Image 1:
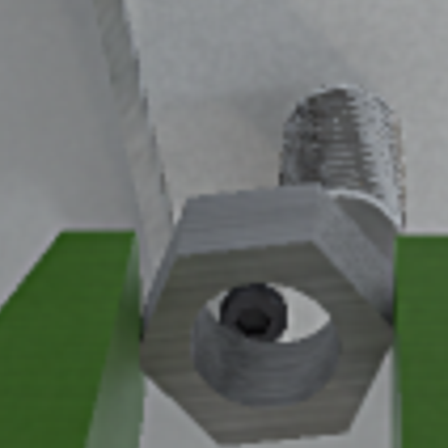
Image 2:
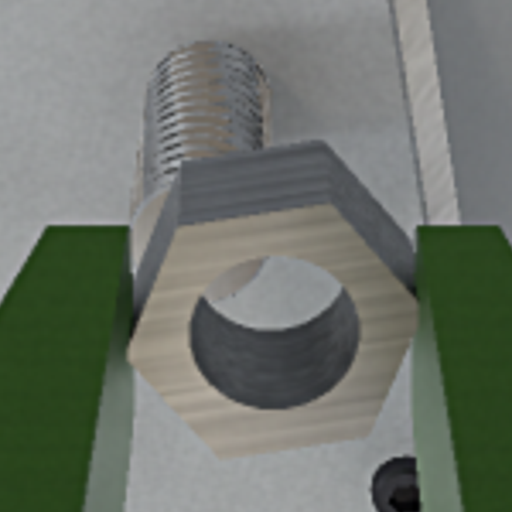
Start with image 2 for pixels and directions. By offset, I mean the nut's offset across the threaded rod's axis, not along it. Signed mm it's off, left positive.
-5 mm

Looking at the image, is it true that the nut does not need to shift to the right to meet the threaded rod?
Yes

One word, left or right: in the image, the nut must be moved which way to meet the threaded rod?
left

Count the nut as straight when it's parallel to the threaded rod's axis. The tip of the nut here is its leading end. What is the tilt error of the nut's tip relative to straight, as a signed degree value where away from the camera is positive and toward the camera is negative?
+4°

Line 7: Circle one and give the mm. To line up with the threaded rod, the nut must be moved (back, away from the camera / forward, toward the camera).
Back, away from the camera, 1 mm

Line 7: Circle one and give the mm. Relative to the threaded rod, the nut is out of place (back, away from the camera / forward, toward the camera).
Forward, toward the camera, 1 mm
